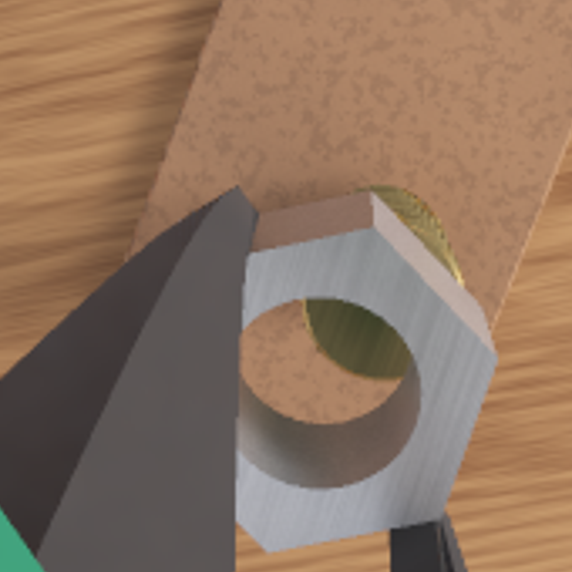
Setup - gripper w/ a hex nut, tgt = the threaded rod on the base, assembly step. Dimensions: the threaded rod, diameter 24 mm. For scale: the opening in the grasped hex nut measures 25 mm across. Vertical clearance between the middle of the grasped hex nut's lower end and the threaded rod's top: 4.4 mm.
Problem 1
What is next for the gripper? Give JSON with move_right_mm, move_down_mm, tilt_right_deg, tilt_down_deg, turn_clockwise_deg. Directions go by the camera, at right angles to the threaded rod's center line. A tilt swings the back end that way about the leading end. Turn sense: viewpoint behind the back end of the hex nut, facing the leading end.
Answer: {"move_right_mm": 8.4, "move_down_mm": -4.3, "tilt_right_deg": -1, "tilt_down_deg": -7, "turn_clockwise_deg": 0}
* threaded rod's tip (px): (383, 302)
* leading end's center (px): (322, 338)
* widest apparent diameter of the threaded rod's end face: 154 px
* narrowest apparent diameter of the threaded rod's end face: 151 px
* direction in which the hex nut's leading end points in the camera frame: [0.04, -0.20, 0.98]
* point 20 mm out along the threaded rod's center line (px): (384, 333)
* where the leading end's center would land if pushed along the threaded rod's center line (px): (323, 332)
